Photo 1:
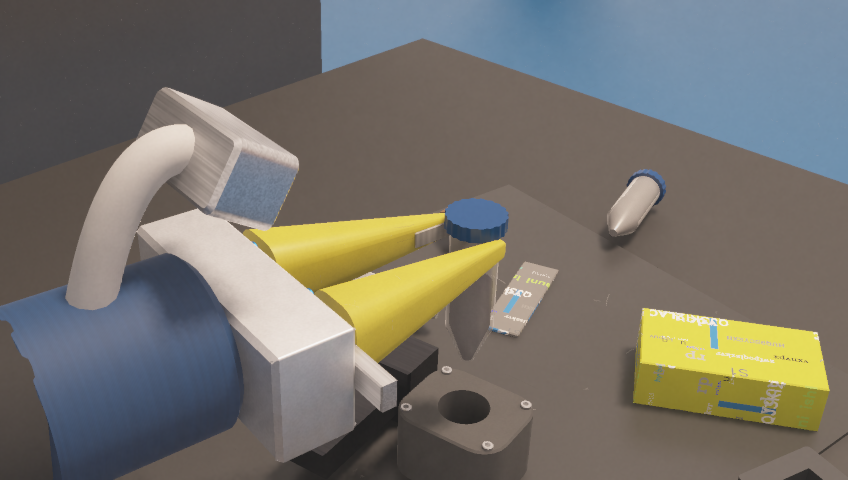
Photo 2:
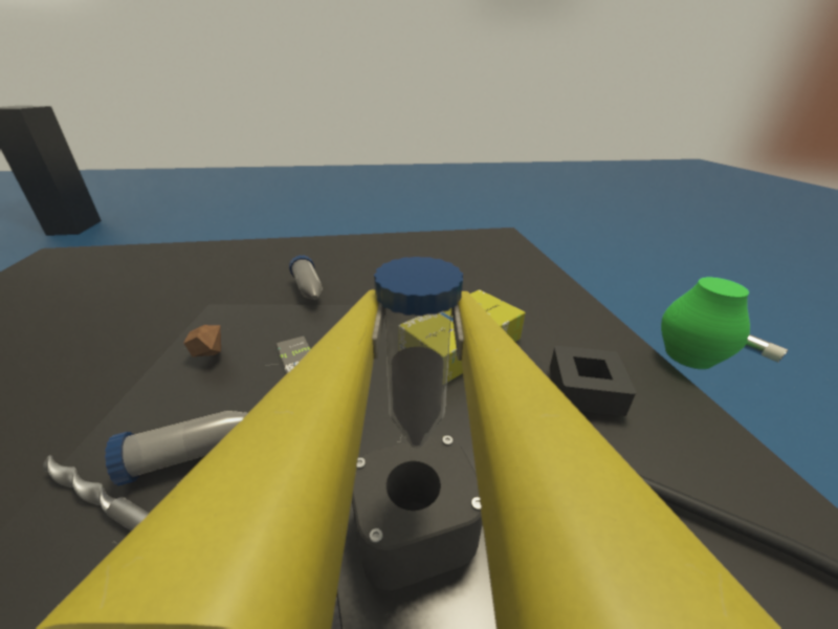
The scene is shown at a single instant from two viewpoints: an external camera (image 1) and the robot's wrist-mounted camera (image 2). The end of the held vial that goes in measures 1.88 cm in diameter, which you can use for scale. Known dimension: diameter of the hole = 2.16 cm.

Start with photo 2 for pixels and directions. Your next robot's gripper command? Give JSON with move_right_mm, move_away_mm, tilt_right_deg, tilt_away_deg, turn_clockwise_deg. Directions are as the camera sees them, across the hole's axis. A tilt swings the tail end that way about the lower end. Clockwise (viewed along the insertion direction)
{"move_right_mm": -0.9, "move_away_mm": 1.1, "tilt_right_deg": 0, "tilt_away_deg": 0, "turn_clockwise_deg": 0}
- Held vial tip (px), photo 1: (466, 359)
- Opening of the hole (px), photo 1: (464, 406)
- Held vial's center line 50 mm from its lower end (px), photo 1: (474, 251)
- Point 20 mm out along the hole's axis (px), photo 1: (466, 367)
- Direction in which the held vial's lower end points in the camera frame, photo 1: [-0.03, 0.86, 0.51]
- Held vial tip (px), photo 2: (416, 443)
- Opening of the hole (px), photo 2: (413, 484)
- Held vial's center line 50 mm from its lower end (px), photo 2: (418, 325)
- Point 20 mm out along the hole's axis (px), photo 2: (413, 450)
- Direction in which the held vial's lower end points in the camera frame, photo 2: [-0.01, 0.85, 0.53]
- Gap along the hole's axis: 25.5 mm
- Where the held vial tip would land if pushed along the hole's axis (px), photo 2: (415, 486)
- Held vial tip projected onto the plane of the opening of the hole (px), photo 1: (463, 409)

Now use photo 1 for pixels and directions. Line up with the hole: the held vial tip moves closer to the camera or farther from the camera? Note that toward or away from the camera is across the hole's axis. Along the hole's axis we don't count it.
Farther
